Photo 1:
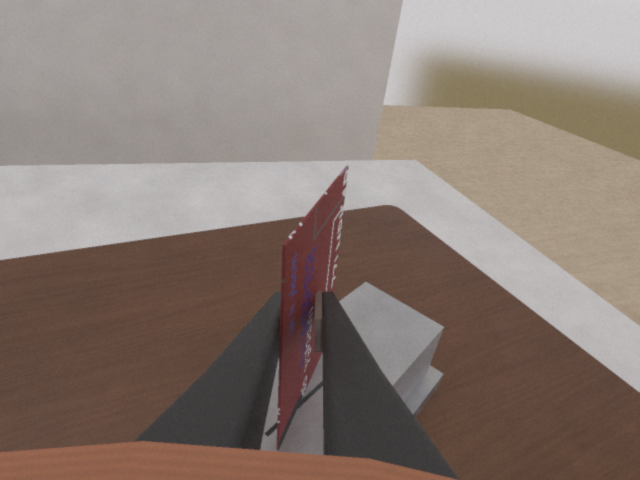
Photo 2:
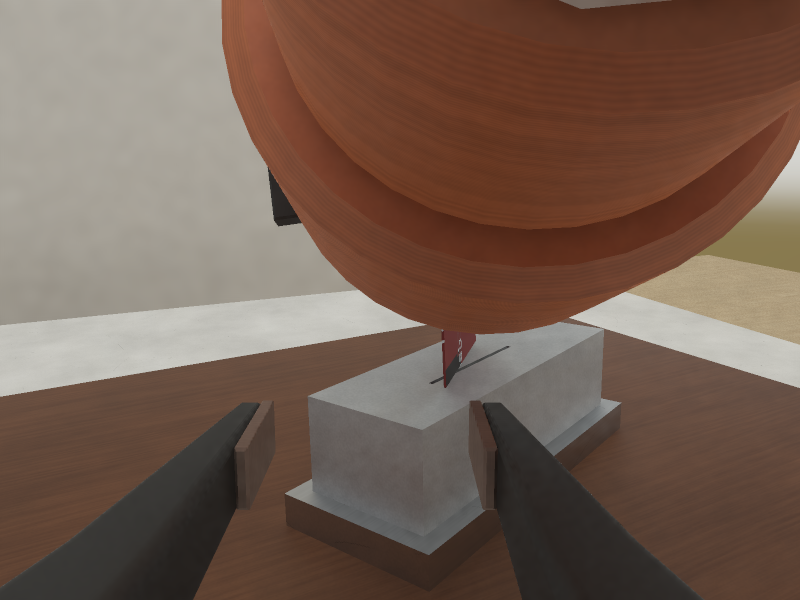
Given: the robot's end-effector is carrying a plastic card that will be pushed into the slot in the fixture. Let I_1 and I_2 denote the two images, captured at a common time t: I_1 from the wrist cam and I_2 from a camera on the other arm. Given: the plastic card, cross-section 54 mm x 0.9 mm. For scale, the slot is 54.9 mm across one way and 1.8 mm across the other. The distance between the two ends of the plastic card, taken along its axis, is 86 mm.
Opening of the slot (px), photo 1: [316, 388]
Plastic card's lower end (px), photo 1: [305, 388]
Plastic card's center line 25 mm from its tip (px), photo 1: [309, 345]
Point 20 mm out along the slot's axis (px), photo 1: [321, 354]
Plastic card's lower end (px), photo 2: [461, 362]
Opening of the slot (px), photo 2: [472, 363]
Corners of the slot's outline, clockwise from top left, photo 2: [429, 382], [506, 346], [510, 346], [433, 383]
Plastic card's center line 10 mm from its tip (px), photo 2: [460, 337]
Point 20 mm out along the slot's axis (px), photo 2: [472, 312]
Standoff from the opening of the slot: 0.8 mm
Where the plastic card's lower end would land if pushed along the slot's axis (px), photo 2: [461, 364]
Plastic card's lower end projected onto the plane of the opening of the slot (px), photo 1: [305, 389]
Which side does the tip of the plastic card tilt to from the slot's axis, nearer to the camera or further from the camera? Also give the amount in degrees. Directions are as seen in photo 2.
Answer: Further, 1°
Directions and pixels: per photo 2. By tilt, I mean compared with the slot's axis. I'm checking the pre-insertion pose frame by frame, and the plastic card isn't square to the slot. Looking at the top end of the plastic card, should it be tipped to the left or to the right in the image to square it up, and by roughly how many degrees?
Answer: To the right, about 2°
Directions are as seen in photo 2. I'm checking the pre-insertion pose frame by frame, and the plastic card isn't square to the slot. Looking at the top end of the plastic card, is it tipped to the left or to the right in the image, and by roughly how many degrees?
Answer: To the left, about 2°
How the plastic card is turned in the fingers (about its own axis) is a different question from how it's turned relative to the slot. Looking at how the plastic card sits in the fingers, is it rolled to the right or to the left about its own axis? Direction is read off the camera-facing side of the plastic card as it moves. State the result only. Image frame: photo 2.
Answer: Left
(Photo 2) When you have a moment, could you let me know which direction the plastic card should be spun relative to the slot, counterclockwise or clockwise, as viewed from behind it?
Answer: Clockwise
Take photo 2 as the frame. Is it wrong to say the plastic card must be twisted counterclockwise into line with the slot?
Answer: Yes
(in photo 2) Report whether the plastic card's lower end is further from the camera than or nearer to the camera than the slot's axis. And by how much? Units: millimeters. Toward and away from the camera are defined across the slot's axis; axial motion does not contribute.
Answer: Nearer, 1.3 mm
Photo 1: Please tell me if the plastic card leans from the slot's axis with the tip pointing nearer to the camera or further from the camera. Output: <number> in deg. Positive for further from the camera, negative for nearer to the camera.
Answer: 1
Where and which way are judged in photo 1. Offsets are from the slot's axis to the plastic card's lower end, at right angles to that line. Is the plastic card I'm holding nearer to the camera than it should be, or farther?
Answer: It's nearer than it should be.
